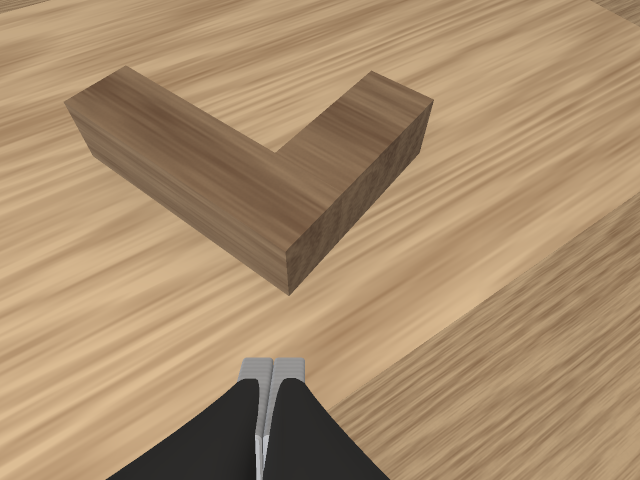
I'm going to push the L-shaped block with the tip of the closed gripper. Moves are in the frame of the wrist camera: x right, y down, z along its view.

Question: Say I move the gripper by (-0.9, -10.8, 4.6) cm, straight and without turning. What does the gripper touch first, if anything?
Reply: The L-shaped block
